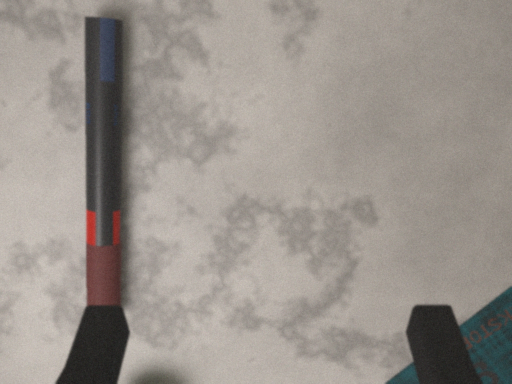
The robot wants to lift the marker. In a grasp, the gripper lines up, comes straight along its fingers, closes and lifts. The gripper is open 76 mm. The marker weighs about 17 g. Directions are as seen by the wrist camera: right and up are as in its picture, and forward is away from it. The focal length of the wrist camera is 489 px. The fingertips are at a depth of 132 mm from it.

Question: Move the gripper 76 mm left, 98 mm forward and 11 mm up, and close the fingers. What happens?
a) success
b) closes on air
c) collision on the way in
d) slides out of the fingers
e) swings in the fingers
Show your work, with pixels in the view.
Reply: Open fingertips: [21, 241] and [181, 240]
Their height above the table: 10 mm
Way in: clear.
The fingers overlap it by 9 mm from their tips.
Width at the pads: 15 mm
Once gripped, the pads press on it about 10° from head-on.
Weight: about 17 g
Center of mass: [103, 179]
The pads can hold that.
Answer: a

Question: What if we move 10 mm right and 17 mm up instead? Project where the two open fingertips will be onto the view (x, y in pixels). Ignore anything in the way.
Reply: [162, 255] and [443, 254]

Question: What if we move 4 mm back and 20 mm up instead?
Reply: [123, 246] and [413, 245]

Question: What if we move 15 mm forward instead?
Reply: [140, 306] and [393, 306]

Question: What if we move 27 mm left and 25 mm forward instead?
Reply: [65, 299] and [300, 298]

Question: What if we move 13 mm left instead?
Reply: [78, 320] and [359, 320]

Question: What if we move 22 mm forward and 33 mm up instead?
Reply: [145, 198] and [386, 197]

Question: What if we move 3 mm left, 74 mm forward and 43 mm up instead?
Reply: [166, 171] and [346, 170]
